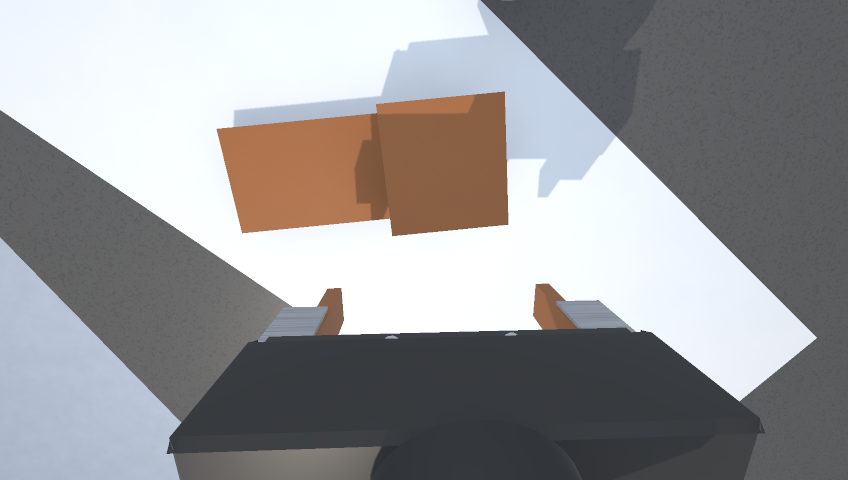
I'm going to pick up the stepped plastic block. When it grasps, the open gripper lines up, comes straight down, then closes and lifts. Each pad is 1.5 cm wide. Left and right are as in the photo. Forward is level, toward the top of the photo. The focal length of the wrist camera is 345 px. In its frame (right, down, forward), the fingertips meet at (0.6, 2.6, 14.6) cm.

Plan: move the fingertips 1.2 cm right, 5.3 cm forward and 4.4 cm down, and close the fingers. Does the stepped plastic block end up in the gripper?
Yes
